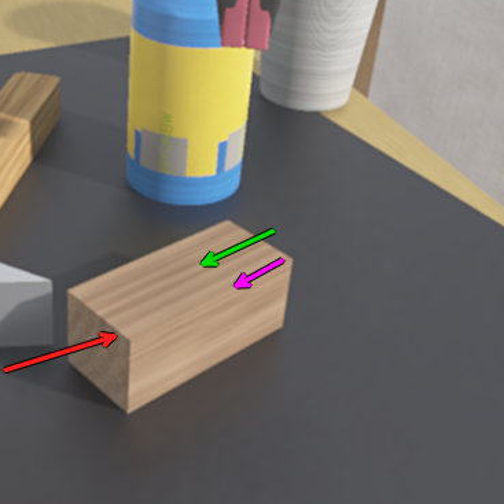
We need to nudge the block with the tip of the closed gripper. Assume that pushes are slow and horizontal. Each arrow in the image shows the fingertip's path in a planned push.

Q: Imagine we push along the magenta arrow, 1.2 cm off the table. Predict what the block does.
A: It slides along with almost no turn.
